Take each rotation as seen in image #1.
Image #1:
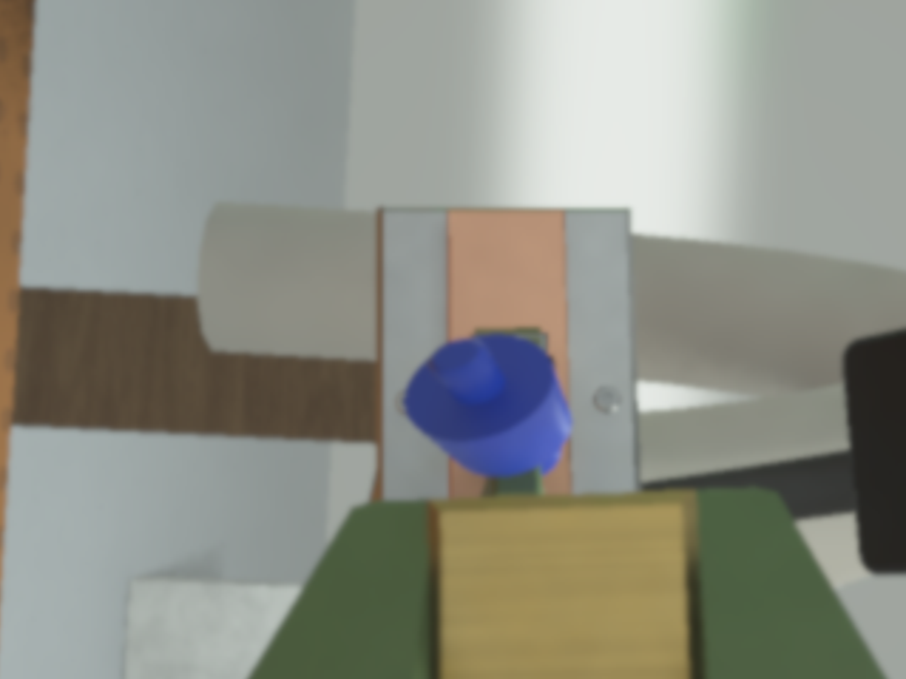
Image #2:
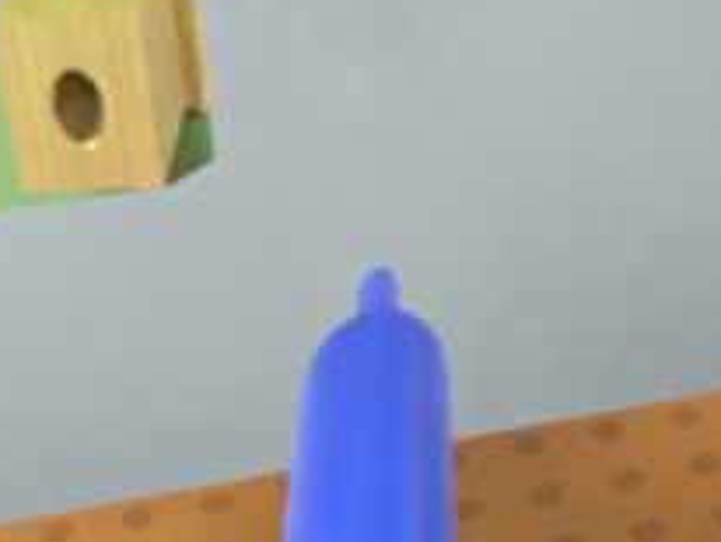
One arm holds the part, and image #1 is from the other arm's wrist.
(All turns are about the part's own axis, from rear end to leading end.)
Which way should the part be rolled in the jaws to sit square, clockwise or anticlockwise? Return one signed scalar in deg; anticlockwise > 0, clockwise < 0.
-16.0
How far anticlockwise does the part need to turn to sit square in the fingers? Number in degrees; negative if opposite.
-16.0
